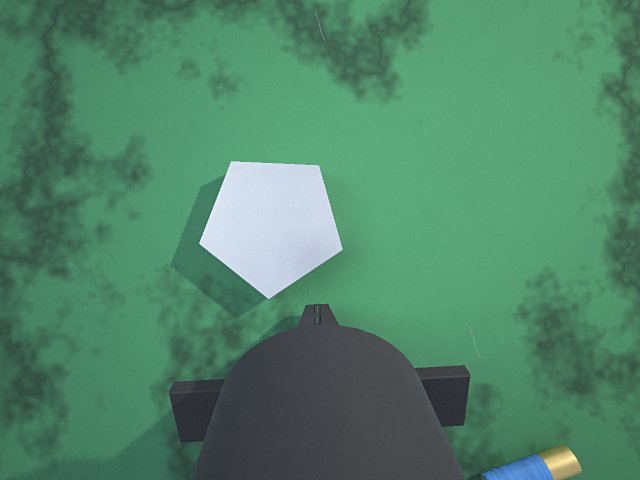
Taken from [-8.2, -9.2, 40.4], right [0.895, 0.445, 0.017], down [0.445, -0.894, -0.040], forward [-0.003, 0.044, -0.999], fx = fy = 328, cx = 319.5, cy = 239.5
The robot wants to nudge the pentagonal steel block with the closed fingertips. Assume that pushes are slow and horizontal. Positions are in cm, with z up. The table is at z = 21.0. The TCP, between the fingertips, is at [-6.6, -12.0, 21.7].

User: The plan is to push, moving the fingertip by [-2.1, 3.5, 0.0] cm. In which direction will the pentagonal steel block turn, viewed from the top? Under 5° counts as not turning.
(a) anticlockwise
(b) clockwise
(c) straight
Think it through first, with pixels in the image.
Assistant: The push goes from [317, 310] to [312, 239].
In the image, it goes mostly up.
The center of mass is at [273, 224].
The push's line passes right of the center of mass.
Pushing up, right of the center of mass, turns it counterclockwise.
Answer: a

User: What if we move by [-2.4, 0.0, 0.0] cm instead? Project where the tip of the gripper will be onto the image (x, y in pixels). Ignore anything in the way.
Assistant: [279, 291]

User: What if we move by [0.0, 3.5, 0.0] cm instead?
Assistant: [344, 255]
